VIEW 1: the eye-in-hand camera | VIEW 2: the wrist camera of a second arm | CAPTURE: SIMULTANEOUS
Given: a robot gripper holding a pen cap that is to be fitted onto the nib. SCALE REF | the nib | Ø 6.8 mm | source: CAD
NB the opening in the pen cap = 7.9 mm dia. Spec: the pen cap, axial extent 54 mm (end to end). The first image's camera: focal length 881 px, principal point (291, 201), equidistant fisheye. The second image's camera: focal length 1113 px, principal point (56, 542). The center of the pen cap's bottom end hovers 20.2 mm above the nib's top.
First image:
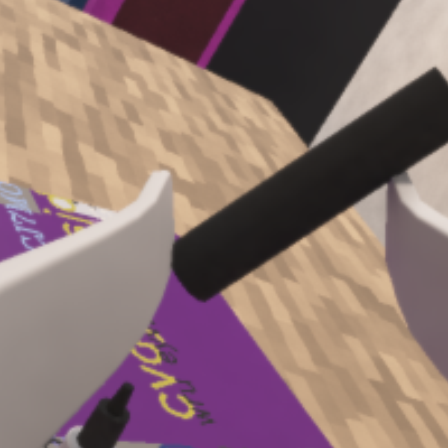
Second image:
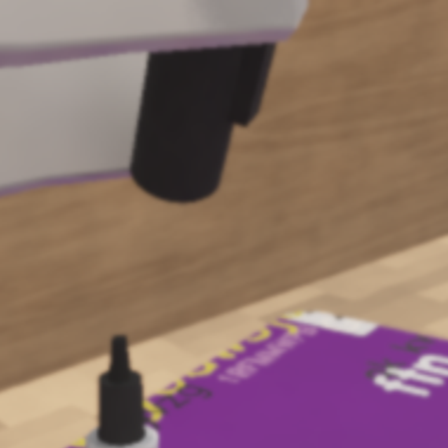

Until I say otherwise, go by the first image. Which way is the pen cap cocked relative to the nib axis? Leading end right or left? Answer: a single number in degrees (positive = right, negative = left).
-24

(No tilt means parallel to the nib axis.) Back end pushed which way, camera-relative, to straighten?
Toward the camera.

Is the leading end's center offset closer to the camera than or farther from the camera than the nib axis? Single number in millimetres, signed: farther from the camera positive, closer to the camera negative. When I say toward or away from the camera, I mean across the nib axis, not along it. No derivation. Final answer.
7.9
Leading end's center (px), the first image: (186, 274)
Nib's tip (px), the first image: (128, 385)
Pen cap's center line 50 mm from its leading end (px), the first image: (435, 108)
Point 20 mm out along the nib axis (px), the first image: (183, 295)
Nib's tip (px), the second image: (119, 337)
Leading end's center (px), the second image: (175, 175)
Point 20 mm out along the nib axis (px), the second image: (116, 185)
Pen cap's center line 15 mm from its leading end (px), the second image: (197, 65)
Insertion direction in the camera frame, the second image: [0.05, 0.84, 0.53]
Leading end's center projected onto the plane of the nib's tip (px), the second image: (174, 327)
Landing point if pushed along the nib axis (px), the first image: (133, 362)
